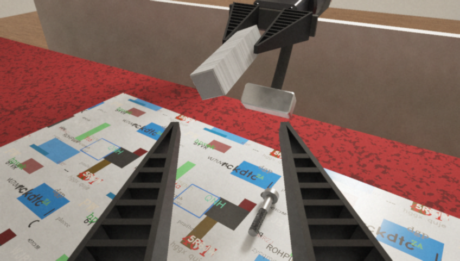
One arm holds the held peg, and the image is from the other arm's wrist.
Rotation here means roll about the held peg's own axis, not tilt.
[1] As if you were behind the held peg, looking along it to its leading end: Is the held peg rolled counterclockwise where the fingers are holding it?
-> no
